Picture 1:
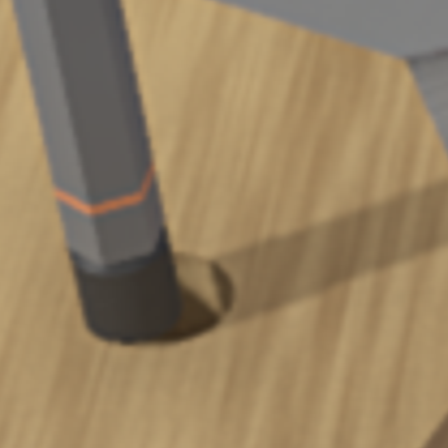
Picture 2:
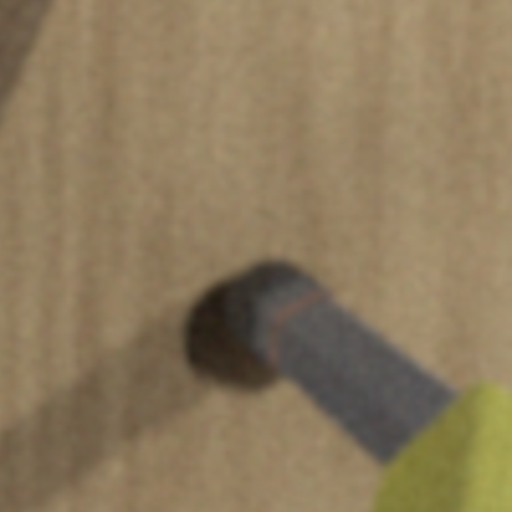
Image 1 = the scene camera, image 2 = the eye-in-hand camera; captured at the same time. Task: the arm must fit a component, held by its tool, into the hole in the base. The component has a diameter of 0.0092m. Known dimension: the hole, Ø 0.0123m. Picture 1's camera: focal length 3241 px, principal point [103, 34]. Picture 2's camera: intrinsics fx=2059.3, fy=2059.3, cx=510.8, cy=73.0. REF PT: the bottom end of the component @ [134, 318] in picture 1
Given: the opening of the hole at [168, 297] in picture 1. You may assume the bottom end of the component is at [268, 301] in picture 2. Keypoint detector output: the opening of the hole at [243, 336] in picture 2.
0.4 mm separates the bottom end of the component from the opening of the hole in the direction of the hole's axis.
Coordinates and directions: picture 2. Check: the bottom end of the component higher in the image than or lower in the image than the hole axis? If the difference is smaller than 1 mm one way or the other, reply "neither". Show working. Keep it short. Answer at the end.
Leading end at [268, 301], hole at [243, 336]
Gap along the axis ≈ 0.4 mm
Pushed straight in, it lands at [267, 300]
Its miss has a component of 33.5 px toward the top of the picture
Scale that way ≈ 9.96 px/mm
Offset = 33.5 / 9.96 = 3.4 mm
So: higher
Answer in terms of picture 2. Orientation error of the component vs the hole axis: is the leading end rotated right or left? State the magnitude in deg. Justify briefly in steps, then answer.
Leading end at [268, 301]
30 mm back along its center line: [362, 379]
If it were straight, that would be at [341, 371]
The difference has a component of 20.5 px right
At about 11.46 px/mm, that's 20.5 / 11.46 = 1.8 mm
Its tail end leans asin(1.8 / 30) = 3° that way, so its leading end points left
So: 3° left
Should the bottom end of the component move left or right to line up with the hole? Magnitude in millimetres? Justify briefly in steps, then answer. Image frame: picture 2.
Leading end at [268, 301], hole at [243, 336]
Gap along the axis ≈ 0.4 mm
Pushed straight in, it lands at [267, 300]
Its miss has a component of 25.1 px right
Scale that way ≈ 10.02 px/mm
Offset = 25.1 / 10.02 = 2.5 mm
So: 2.5 mm left
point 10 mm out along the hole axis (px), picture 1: [157, 216]
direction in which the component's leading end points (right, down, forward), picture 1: [0.16, 0.80, 0.58]
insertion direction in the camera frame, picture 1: [0.11, 0.78, 0.62]
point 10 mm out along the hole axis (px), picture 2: [264, 358]
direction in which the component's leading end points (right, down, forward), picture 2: [-0.37, -0.12, 0.92]
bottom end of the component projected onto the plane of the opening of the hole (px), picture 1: [135, 321]
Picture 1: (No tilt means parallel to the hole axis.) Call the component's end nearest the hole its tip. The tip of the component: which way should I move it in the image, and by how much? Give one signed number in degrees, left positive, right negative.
3°
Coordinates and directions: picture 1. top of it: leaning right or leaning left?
left
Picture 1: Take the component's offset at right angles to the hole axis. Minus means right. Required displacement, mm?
-3.3 mm
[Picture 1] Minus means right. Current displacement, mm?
3.3 mm
